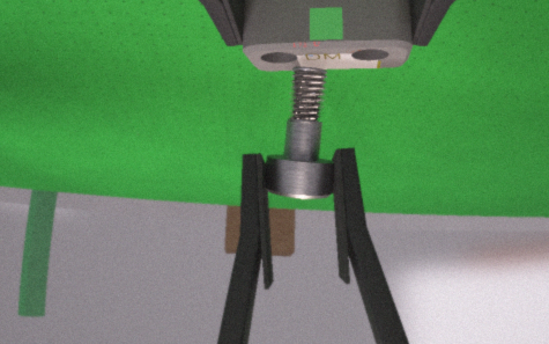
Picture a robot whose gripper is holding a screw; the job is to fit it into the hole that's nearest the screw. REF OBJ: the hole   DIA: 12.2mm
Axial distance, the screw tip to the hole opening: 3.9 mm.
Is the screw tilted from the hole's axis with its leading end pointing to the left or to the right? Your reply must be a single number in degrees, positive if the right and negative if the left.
6
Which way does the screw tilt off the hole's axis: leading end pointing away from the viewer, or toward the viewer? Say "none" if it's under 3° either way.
toward
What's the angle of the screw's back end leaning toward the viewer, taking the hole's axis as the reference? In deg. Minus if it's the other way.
-10
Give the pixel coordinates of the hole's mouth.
(279, 57)
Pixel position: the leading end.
(310, 69)
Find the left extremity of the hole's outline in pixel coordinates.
(260, 58)
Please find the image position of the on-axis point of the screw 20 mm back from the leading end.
(303, 130)
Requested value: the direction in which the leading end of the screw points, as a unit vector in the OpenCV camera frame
[0.10, -0.99, -0.08]
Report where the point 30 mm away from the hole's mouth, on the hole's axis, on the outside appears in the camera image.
(278, 149)
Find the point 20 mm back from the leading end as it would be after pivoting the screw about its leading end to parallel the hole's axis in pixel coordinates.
(310, 129)
